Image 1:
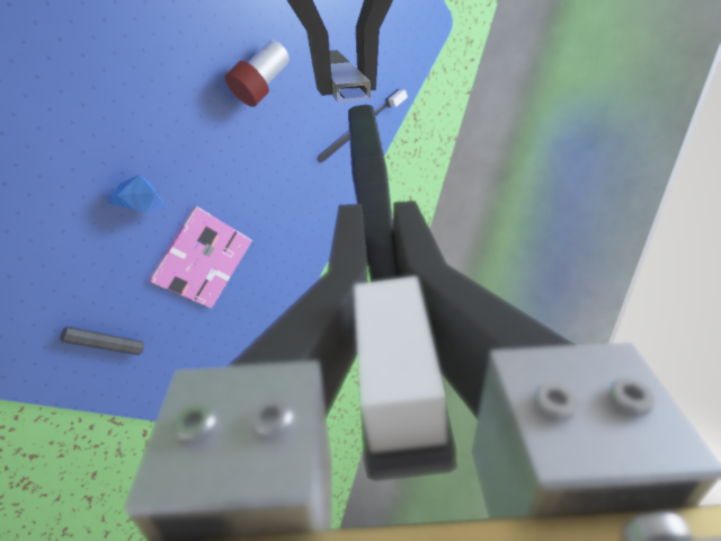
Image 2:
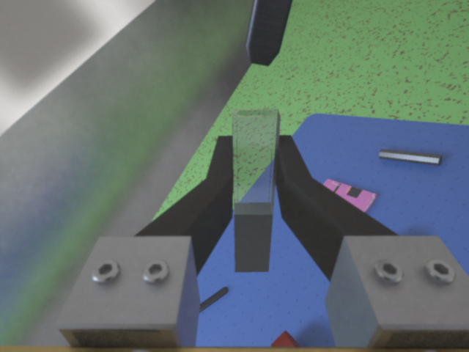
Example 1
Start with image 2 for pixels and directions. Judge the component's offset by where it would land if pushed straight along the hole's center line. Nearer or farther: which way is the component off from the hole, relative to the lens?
Farther

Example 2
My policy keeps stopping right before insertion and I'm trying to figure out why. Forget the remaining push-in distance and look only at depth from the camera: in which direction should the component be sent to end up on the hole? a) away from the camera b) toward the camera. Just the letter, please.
b

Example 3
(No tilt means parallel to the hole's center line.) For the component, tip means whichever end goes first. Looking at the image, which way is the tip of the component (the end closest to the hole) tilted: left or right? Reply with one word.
left
